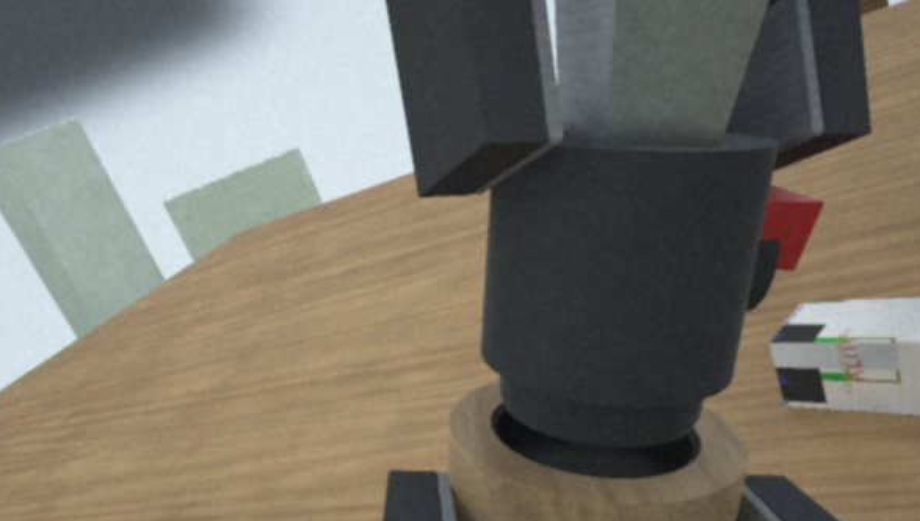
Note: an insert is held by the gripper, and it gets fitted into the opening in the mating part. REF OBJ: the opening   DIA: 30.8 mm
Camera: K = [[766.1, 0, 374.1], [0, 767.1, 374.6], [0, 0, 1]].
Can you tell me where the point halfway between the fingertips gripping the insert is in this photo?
(639, 166)

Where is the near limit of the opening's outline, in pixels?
(586, 472)

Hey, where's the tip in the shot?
(595, 404)

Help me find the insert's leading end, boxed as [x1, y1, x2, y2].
[503, 370, 693, 447]

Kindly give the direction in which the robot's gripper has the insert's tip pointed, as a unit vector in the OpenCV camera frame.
[-0.01, 0.93, 0.38]

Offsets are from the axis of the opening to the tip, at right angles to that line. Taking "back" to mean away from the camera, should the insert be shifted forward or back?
back

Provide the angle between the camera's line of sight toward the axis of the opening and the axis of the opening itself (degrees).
65.0°

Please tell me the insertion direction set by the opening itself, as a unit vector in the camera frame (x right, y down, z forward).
[-0.01, 0.93, 0.38]

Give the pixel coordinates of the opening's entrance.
(592, 427)

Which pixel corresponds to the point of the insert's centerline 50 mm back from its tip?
(639, 58)

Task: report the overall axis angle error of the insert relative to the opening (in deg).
0.0°
